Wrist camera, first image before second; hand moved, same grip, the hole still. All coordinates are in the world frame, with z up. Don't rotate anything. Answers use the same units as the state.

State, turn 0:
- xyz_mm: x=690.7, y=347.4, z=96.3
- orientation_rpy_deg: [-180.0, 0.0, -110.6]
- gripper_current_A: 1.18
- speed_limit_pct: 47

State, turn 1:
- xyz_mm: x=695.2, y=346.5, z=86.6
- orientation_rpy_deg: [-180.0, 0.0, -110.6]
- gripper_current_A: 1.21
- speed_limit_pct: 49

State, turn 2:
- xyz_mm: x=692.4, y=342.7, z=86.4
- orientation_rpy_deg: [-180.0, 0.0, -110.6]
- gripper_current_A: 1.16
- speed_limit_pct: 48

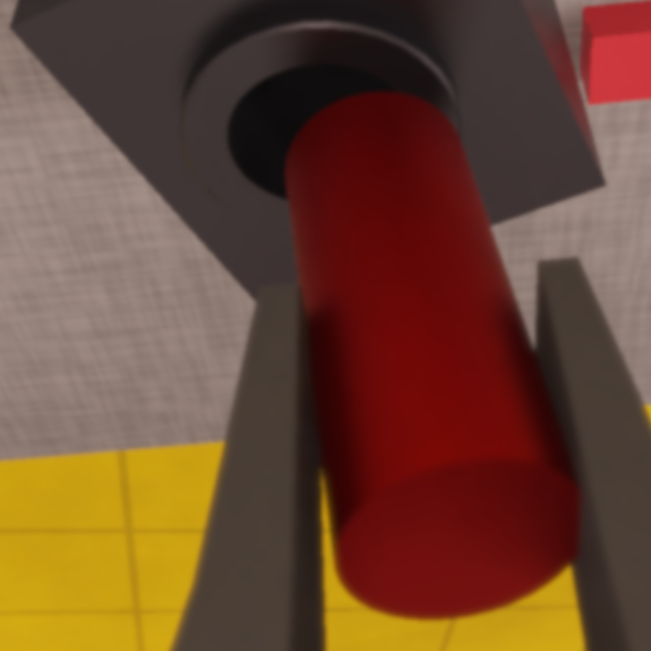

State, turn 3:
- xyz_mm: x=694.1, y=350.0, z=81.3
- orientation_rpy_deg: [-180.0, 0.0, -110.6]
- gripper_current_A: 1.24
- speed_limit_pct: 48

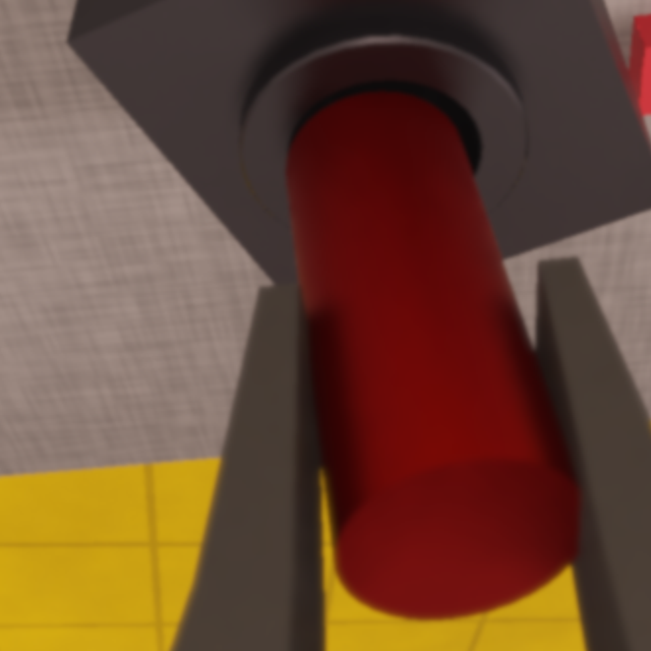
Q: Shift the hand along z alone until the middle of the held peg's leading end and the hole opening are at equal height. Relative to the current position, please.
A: x=0.0, y=0.0, z=-1.8
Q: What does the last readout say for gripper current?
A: 1.24 A
